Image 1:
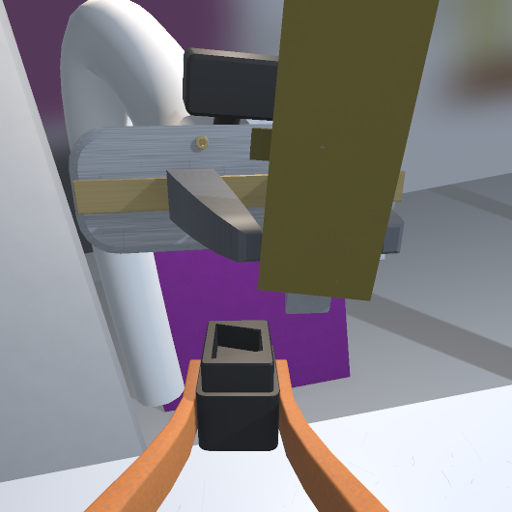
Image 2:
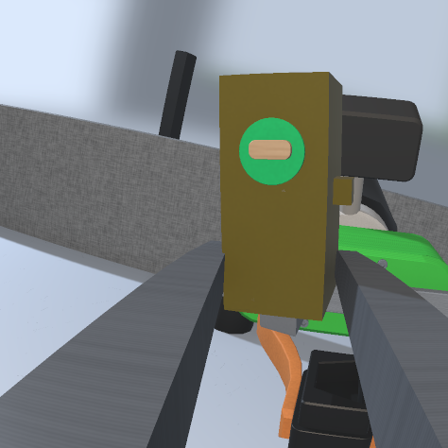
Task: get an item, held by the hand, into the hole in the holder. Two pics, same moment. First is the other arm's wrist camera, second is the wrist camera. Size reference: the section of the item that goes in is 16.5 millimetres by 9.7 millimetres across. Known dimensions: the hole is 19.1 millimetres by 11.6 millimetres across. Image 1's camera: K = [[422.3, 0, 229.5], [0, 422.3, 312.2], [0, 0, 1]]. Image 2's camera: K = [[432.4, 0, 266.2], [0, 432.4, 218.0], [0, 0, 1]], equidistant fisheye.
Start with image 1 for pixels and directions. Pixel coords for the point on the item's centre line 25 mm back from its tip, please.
(322, 193)
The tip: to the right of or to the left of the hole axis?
right
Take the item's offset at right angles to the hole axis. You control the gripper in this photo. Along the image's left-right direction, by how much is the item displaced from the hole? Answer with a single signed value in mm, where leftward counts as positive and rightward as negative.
-16.4 mm
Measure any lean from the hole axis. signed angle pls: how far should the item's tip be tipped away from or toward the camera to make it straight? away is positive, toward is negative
-2°
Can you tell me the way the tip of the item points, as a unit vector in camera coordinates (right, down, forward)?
[-0.06, 0.90, 0.43]
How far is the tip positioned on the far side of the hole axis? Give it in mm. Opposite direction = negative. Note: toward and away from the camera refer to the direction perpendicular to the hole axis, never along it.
-2.9
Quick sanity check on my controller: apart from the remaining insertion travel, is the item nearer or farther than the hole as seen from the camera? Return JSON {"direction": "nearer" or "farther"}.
{"direction": "nearer"}
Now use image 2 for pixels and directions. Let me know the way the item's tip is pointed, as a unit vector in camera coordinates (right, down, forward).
[0.00, 0.98, 0.20]
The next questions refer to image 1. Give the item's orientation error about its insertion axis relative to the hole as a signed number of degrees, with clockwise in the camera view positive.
5°
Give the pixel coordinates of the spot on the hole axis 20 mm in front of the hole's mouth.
(236, 264)
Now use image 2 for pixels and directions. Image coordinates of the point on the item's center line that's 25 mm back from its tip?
(285, 224)
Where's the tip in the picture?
(284, 321)
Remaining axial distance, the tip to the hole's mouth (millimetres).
11.9 mm
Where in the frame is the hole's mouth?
(340, 377)
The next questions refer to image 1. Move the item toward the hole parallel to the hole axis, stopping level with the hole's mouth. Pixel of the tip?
(303, 346)
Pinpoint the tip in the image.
(305, 302)
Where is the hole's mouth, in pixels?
(237, 339)
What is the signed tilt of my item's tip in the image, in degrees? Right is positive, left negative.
-5°
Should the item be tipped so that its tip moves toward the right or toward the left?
Its tip should move toward the right.
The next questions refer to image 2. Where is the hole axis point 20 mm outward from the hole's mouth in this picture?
(352, 308)
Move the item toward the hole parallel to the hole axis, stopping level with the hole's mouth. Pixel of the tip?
(280, 360)
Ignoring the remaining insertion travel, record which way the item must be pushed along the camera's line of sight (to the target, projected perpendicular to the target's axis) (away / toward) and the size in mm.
Toward, 4.6 mm
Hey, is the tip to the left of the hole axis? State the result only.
yes
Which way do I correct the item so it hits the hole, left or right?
right
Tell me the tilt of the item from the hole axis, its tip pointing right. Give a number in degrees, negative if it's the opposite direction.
4
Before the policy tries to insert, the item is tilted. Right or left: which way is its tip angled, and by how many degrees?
Right, 4 degrees
